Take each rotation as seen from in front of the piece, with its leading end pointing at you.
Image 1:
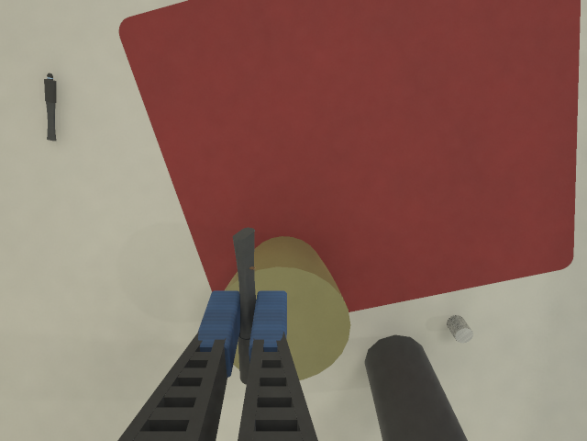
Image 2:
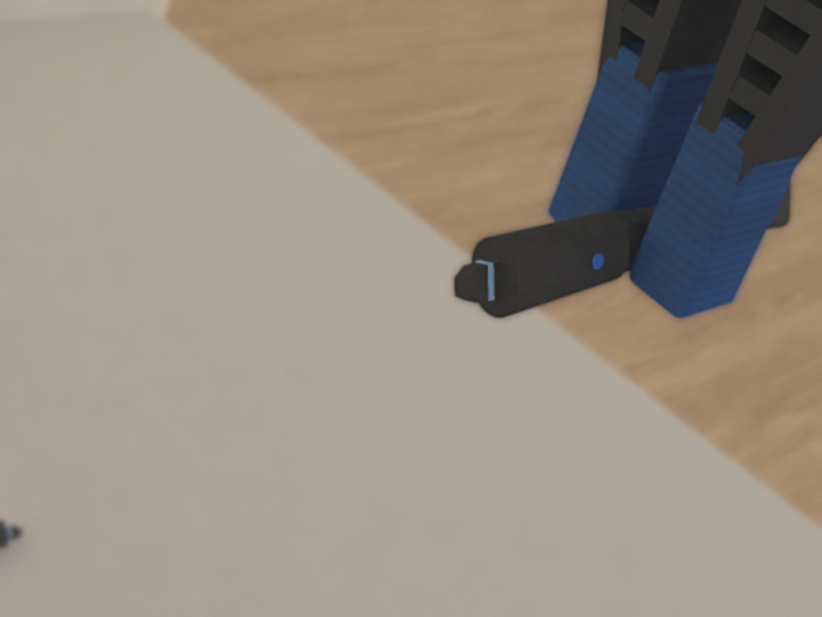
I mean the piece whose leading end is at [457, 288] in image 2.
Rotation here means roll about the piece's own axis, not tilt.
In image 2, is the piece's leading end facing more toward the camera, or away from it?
Toward
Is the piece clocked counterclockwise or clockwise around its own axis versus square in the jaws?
Counterclockwise
